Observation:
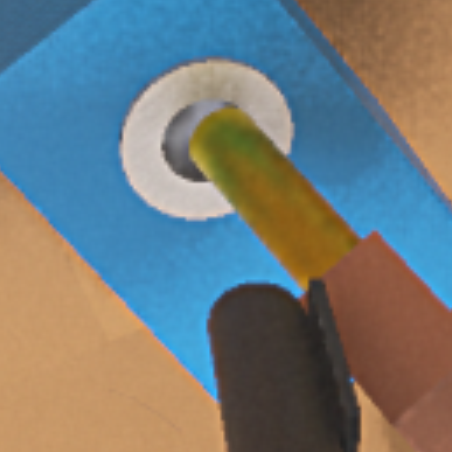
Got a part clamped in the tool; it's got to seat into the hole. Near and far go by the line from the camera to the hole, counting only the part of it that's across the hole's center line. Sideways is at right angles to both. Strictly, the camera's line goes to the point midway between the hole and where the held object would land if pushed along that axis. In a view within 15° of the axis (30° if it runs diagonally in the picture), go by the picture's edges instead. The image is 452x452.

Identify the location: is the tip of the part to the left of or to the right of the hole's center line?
Right
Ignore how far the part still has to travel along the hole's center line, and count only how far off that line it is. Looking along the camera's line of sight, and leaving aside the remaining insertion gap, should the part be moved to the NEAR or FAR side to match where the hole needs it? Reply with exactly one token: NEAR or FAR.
FAR
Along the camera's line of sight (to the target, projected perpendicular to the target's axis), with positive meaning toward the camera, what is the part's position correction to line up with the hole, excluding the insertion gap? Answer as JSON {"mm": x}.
{"mm": -1}
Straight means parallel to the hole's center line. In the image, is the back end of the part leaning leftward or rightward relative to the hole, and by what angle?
Rightward, 9°
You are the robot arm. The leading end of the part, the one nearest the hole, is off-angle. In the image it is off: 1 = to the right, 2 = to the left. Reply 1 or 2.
2
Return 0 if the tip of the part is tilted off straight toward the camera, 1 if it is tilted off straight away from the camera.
0
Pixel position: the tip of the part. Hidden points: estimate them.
[220, 137]
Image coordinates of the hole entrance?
[207, 141]
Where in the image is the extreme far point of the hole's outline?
[226, 176]
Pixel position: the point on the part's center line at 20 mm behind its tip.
[302, 230]
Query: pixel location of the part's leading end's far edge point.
[230, 159]
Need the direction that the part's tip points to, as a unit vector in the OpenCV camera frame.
[-0.37, -0.41, 0.84]
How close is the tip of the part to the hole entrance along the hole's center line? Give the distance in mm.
2 mm
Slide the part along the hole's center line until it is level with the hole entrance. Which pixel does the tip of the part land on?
[216, 129]
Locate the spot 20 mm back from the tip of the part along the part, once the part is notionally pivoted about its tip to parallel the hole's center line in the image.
[265, 221]
